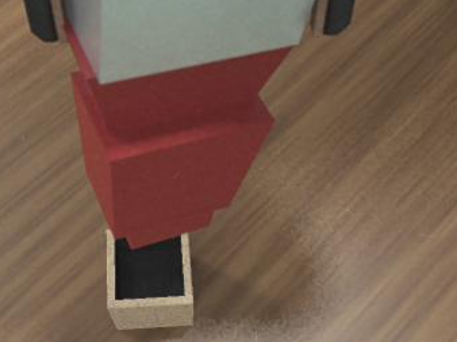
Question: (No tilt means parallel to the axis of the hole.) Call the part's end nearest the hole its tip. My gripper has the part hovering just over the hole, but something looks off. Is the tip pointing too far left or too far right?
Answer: Too far left.

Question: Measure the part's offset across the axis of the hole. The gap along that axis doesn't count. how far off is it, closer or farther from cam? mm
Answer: farther, 1 mm

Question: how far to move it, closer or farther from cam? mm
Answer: closer, 1 mm

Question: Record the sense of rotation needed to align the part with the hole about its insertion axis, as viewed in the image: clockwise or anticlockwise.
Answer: clockwise

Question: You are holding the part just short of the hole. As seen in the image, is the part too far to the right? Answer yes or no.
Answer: Yes

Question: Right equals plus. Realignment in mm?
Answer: -3 mm

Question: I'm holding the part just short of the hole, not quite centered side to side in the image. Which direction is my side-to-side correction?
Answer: Leftward.

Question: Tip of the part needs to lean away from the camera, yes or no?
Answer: Yes

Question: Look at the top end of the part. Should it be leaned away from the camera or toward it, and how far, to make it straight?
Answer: Toward the camera, 9 degrees

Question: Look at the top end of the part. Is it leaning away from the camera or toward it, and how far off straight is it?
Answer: Away from the camera, 9 degrees
